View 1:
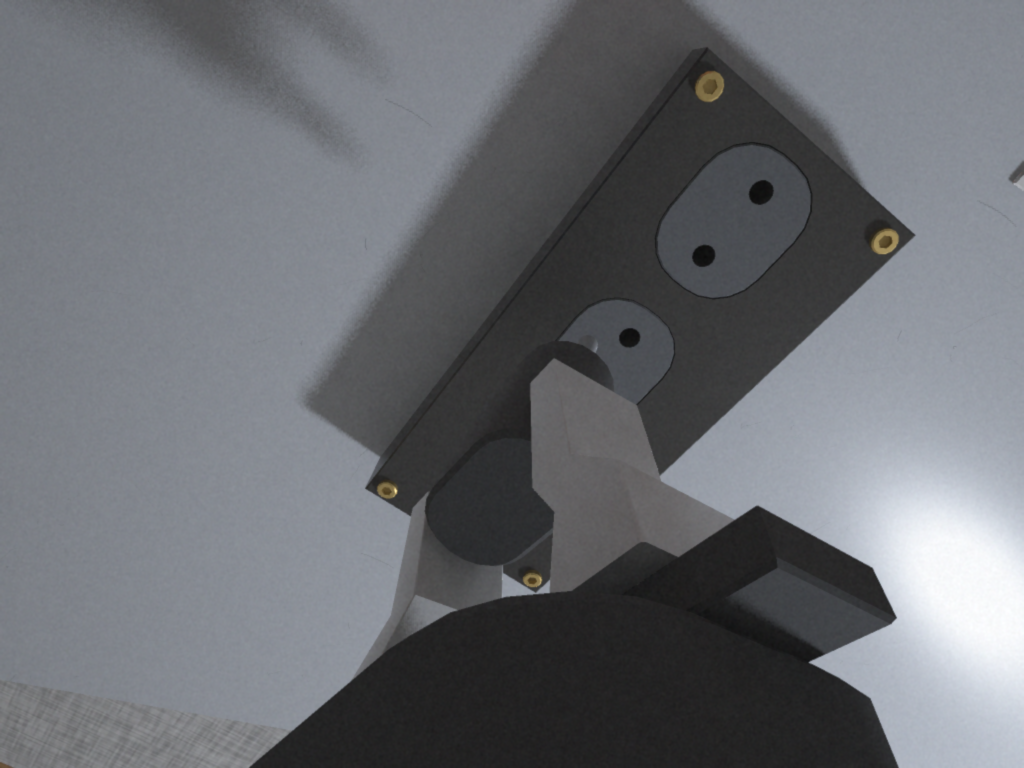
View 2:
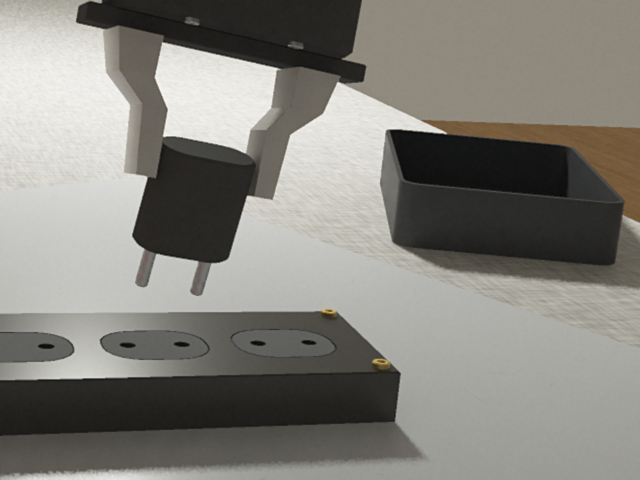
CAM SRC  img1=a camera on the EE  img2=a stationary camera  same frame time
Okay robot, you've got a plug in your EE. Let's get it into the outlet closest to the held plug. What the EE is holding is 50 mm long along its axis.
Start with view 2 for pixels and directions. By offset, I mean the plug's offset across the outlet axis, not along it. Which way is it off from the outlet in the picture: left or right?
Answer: Right
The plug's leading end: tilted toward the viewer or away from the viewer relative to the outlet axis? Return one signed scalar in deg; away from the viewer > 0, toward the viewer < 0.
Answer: 5.5
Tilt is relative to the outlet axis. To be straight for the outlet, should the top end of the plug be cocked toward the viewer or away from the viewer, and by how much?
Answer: Away from the viewer, 5.5°
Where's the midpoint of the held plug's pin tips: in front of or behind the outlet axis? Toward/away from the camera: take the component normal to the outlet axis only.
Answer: in front
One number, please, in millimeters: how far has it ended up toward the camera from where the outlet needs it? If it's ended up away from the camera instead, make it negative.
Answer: +14.7 mm
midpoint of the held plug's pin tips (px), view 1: x=562, y=370
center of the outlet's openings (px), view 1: x=606, y=363
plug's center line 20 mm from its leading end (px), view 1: x=541, y=414
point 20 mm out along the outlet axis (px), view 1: x=610, y=397
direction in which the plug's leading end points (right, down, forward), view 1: [0.28, -0.47, 0.84]
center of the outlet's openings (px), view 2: x=154, y=344
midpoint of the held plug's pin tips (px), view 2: x=168, y=289
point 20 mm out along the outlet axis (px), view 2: x=158, y=289
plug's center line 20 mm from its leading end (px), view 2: x=184, y=234
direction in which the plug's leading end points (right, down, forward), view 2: [-0.29, 0.91, 0.31]
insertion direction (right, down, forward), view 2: [-0.10, 0.96, 0.25]
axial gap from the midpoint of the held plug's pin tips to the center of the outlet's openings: 24.7 mm
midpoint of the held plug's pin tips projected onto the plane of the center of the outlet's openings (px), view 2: x=163, y=359
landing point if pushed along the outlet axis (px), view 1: x=563, y=330
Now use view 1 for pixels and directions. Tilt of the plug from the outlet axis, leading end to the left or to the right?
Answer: right
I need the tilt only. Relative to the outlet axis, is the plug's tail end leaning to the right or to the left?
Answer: left
